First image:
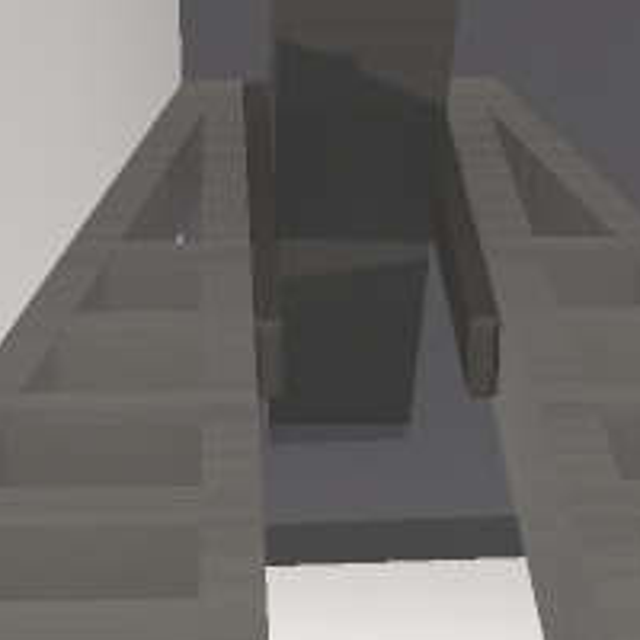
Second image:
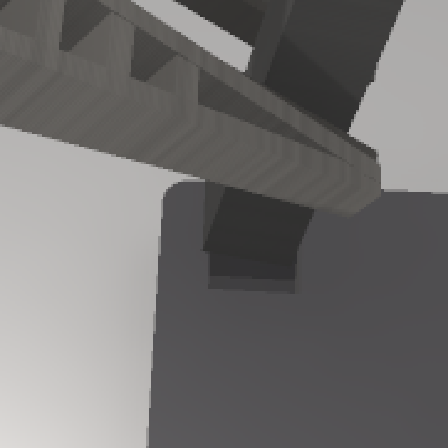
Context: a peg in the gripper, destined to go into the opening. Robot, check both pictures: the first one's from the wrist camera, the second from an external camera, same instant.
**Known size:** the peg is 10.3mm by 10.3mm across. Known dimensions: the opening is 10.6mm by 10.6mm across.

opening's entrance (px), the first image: (335, 373)
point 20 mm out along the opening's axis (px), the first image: (330, 269)
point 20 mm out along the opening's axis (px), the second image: (264, 135)
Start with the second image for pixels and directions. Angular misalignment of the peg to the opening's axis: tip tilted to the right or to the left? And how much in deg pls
left, 11.2 degrees
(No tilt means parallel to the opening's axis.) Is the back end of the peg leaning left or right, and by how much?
Right, 11.2°
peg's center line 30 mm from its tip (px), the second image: (314, 52)
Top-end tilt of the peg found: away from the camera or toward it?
The top end is tilted 3.1° toward the camera.
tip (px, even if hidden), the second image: (246, 227)
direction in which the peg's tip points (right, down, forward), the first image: [0.00, 0.73, 0.69]
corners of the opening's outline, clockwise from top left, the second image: (210, 220), (300, 225), (300, 293), (208, 288)
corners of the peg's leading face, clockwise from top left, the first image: (273, 316), (390, 314), (399, 419), (277, 421)
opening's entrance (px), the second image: (254, 256)
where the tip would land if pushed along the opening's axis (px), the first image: (336, 389)
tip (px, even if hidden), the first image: (335, 366)
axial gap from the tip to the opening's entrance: 4.9 mm
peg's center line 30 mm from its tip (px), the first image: (351, 113)
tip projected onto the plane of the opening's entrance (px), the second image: (244, 255)
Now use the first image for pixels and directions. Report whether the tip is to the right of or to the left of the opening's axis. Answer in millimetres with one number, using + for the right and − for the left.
0.0
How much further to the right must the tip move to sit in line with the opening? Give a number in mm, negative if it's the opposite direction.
0.0
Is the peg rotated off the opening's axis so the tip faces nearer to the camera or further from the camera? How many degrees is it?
nearer, 11.1 degrees
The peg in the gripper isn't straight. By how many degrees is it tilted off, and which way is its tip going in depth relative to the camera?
11.1°, tip toward the camera
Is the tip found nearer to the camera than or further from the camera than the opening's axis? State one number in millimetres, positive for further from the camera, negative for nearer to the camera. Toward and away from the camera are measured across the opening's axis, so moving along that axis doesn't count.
-1.3
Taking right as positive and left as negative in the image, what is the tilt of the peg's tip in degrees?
-3.5°
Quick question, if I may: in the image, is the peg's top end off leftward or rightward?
It is off 3.5° rightward.
